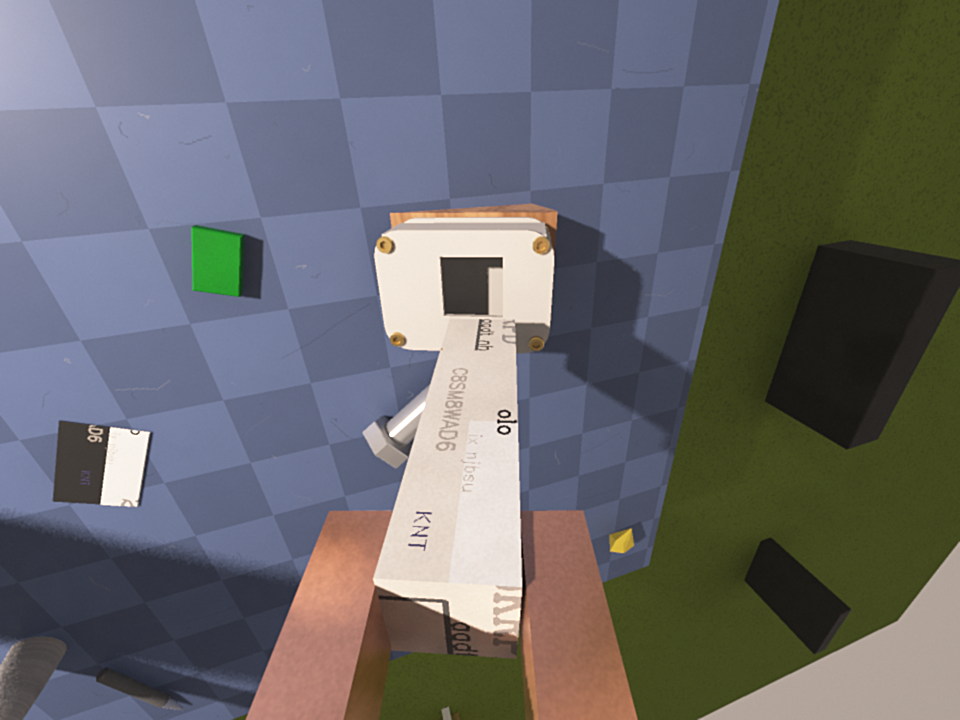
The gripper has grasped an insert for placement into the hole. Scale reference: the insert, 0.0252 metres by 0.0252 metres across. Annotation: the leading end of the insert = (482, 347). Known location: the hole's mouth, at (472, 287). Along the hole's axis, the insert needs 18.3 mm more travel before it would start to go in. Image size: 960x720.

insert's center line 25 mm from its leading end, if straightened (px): (474, 379)
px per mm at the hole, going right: 2.4
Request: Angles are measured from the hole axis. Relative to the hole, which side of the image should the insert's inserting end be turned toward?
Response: Right
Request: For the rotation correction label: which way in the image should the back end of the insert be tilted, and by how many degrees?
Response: Left, 4°
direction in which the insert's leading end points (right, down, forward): [0.06, -0.52, 0.85]
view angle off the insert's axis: 30°
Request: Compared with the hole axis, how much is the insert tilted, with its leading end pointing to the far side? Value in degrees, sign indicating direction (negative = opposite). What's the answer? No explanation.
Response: -2
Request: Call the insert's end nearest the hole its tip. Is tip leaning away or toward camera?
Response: toward
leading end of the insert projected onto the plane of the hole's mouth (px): (487, 329)
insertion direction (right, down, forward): [0.12, -0.47, 0.87]
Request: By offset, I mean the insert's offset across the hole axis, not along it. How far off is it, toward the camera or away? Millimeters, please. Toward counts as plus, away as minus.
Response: -15.9 mm
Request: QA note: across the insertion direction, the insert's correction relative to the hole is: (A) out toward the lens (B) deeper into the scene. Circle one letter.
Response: A
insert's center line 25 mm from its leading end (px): (478, 382)
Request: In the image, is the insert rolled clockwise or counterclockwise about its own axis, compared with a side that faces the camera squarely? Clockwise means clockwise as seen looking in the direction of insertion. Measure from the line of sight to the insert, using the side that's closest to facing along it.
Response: counterclockwise
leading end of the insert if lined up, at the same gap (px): (465, 303)
